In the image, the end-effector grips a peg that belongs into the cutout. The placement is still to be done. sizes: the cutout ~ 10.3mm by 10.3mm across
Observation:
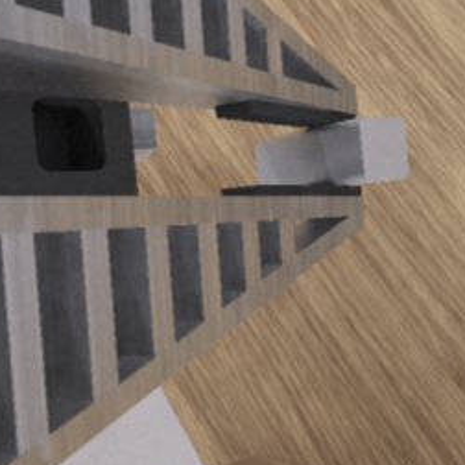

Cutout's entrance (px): (70, 135)
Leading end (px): (278, 165)
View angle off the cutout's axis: 27 deg
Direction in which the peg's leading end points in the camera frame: [-0.66, 0.02, 0.75]
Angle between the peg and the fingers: 73 deg
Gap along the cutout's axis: 0.4 mm
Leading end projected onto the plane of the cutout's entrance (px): (277, 165)
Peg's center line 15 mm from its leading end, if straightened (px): (338, 153)

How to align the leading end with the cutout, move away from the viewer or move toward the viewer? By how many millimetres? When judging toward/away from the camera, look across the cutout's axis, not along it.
Toward, 35.1 mm

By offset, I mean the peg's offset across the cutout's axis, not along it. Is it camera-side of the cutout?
No.

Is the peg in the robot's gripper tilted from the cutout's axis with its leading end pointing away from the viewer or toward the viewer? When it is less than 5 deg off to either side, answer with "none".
none
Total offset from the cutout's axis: 37.1 mm
